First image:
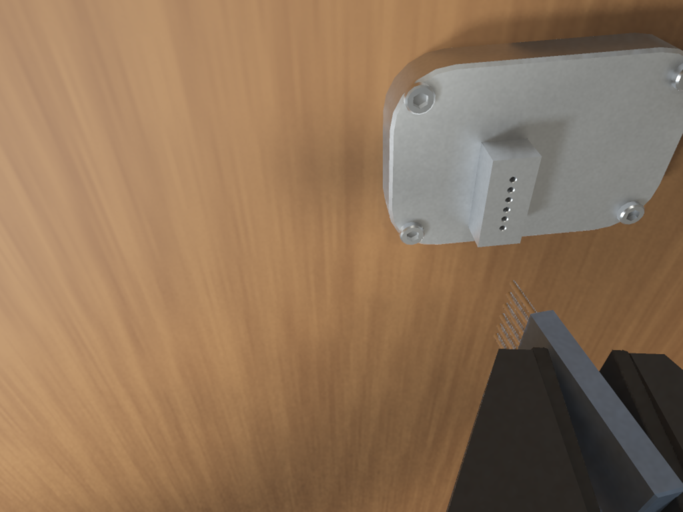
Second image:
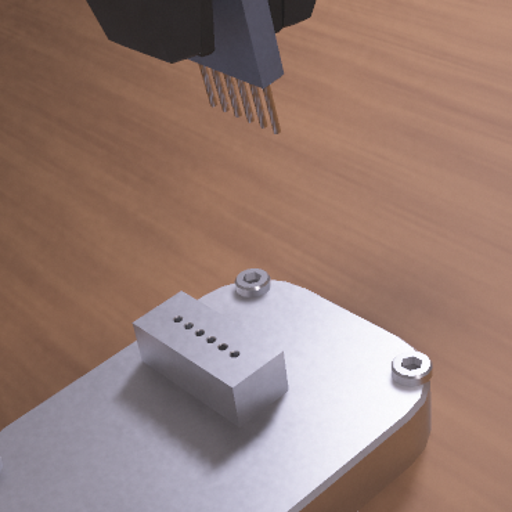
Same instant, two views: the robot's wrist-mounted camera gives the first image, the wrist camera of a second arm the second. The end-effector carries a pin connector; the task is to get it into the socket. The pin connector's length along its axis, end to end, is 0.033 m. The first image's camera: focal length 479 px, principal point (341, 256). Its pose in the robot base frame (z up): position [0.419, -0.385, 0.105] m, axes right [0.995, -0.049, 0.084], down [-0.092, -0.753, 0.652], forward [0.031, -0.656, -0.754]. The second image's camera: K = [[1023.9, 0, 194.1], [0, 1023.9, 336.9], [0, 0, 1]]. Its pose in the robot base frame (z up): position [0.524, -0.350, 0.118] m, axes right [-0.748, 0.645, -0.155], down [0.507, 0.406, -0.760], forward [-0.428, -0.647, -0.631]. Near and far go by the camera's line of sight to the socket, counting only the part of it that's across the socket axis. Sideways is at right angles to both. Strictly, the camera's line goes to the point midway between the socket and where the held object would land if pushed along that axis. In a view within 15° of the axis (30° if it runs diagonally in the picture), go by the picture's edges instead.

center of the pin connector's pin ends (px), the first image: (503, 310)
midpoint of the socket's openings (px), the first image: (507, 205)
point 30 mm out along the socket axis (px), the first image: (569, 306)
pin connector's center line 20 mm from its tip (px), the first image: (572, 418)
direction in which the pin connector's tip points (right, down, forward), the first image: [-0.21, -0.64, 0.74]
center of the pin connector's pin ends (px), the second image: (244, 117)
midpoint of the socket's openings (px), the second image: (205, 336)
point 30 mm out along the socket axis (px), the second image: (170, 157)
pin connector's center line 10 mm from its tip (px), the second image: (226, 51)
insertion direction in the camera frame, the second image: [0.15, 0.76, 0.63]
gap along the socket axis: 30.7 mm
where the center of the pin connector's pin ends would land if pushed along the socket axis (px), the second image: (270, 300)
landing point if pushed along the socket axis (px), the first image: (454, 203)

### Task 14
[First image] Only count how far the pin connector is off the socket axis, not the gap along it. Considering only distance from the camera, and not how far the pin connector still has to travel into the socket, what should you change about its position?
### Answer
Move it farther from the camera

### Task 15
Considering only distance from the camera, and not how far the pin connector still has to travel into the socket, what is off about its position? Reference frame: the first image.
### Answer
It is too close to the camera

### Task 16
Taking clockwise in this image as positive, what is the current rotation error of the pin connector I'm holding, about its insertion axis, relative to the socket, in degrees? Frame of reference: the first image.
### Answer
+2.1°

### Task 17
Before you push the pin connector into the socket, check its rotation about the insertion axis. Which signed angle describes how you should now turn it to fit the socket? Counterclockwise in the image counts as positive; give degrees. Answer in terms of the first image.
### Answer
+2.1°

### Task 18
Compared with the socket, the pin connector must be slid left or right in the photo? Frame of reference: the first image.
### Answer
Right

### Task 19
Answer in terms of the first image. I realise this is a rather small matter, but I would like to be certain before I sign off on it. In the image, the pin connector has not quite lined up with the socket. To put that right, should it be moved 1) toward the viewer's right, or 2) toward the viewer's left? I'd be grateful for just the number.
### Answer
1

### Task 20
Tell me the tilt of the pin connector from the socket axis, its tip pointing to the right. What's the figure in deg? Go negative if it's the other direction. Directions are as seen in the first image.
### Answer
-6.3

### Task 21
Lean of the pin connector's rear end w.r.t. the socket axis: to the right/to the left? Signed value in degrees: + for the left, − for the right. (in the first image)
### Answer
-6.3

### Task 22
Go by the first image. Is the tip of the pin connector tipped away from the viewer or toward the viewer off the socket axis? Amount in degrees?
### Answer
4.0° toward

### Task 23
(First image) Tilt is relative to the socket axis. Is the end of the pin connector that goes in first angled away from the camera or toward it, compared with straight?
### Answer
toward

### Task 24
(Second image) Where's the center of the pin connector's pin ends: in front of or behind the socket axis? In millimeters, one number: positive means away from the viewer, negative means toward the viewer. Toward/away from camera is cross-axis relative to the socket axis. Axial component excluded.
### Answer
5.8

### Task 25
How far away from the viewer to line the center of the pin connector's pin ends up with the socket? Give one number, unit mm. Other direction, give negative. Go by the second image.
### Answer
-5.8
